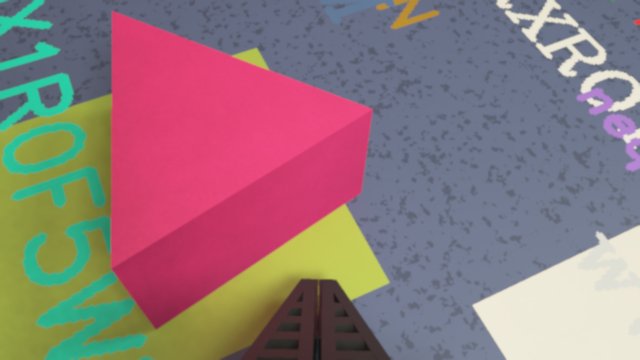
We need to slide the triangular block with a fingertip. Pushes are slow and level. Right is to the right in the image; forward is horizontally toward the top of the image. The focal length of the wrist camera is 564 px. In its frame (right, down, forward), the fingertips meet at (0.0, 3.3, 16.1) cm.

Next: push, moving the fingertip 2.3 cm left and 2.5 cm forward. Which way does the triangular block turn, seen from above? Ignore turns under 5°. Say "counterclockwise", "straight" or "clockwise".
straight

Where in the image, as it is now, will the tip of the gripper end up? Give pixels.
(244, 217)
